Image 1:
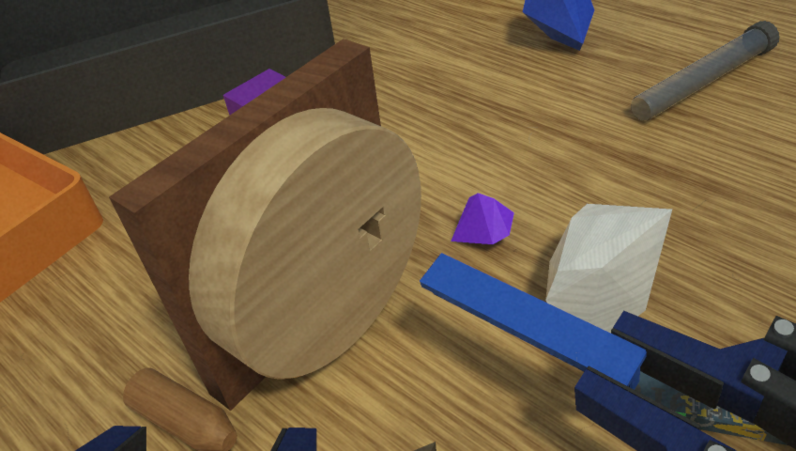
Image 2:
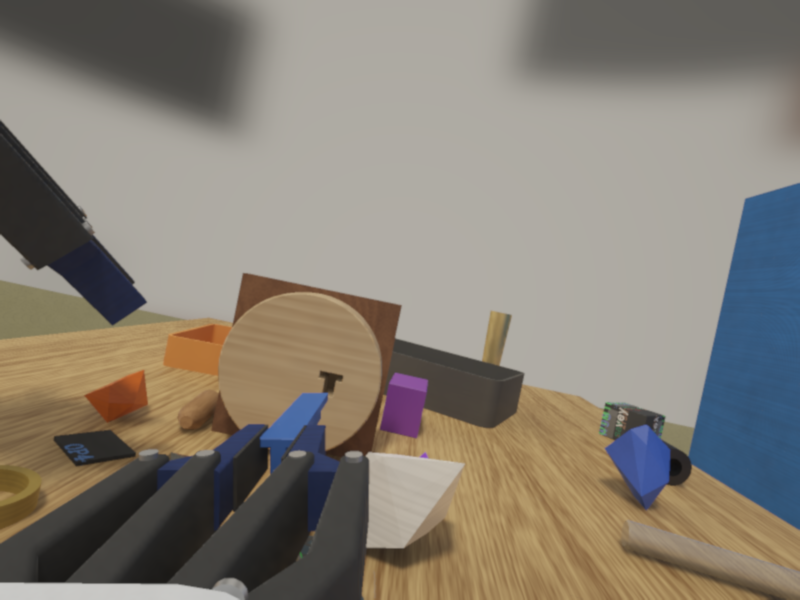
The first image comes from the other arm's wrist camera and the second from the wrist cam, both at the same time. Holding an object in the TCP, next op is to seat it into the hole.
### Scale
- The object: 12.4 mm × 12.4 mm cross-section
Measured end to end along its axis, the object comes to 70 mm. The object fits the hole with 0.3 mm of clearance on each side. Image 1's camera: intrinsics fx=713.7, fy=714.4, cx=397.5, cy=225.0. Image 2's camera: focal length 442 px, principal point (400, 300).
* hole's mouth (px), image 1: (373, 231)
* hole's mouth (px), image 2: (329, 384)
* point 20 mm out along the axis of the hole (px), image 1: (420, 254)
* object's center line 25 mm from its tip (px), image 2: (305, 419)

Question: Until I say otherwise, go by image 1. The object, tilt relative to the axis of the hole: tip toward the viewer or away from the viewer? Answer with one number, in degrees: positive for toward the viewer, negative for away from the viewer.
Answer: -1
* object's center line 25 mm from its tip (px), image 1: (498, 309)
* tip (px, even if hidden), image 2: (315, 405)

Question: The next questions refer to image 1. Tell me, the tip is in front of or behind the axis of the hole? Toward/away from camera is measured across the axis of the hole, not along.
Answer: behind
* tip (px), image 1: (433, 277)
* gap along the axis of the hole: 26.5 mm
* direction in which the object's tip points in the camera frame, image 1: [-0.77, -0.36, 0.52]
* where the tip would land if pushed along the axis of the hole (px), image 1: (371, 245)

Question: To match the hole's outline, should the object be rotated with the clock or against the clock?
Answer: with

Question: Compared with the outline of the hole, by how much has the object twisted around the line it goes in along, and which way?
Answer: Anticlockwise, 11°.
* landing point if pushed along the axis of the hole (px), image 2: (324, 392)
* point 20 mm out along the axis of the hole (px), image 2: (323, 393)

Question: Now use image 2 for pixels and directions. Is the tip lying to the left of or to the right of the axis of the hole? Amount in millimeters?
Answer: 2.9 mm left

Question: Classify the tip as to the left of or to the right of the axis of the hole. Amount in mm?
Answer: 2.9 mm left
